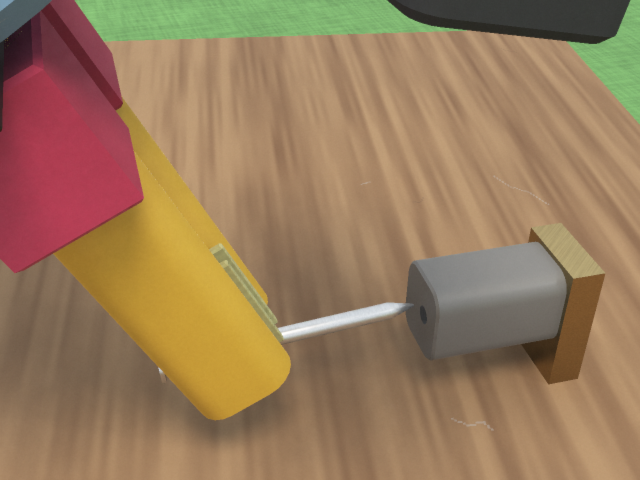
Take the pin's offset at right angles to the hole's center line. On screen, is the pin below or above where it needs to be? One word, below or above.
above
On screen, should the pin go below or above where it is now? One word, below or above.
below
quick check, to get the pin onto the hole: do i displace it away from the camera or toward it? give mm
toward the camera, 2 mm
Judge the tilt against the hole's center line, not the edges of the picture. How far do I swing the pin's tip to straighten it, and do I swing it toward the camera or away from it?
4°, away from the camera
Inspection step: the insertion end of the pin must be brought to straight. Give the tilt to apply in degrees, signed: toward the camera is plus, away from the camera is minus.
-4°
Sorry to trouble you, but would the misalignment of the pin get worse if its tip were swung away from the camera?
No
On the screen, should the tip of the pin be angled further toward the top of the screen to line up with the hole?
No
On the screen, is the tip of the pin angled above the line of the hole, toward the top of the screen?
Yes
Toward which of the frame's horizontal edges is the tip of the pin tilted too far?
Toward the top edge
